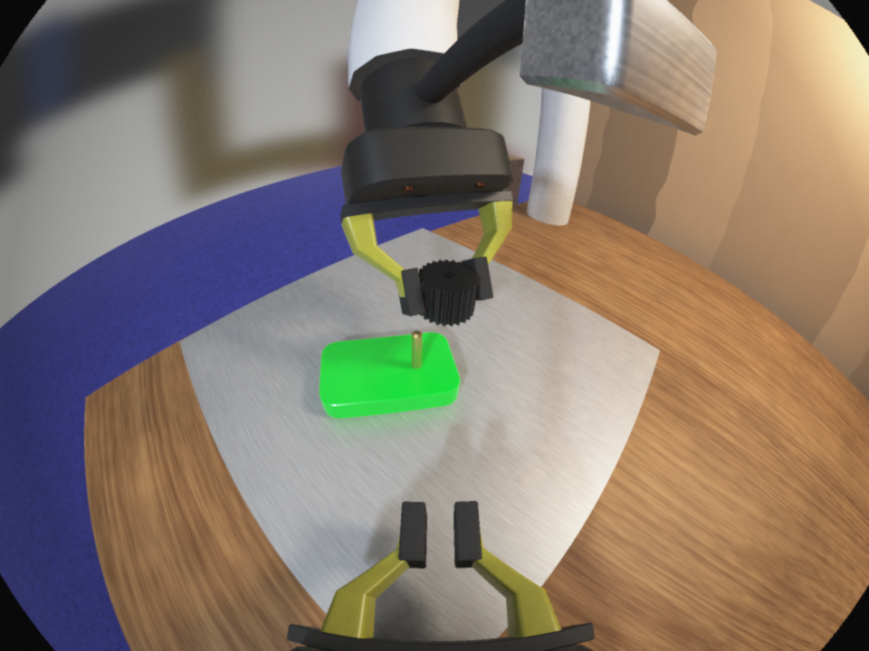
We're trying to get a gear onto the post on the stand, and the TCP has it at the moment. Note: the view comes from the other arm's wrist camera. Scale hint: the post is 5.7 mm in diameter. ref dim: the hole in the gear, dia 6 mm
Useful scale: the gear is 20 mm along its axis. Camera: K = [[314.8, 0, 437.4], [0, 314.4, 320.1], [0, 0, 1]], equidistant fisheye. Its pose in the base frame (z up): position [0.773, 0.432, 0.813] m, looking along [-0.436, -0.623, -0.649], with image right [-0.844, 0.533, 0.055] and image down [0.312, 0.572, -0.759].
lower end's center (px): [445, 307]
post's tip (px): [416, 332]
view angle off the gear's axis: 52 deg
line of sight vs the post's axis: 47 deg
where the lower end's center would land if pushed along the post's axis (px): [444, 323]

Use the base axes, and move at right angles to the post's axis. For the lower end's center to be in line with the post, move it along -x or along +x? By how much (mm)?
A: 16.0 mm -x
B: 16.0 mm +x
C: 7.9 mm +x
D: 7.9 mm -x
B

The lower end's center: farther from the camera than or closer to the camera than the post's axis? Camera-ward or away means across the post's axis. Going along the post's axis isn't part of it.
farther

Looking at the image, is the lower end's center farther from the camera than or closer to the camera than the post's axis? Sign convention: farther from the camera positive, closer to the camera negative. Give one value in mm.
7.7

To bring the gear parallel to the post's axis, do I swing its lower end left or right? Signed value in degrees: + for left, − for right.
0

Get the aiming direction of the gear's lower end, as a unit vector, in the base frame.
[0.00, 0.00, -1.00]

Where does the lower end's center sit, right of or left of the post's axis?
right

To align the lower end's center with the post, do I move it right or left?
left

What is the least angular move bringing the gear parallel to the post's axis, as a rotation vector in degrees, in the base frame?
[0, 0, 0]

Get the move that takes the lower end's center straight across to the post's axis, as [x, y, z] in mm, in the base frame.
[16.0, -1.3, 0.0]
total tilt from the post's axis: 0 deg
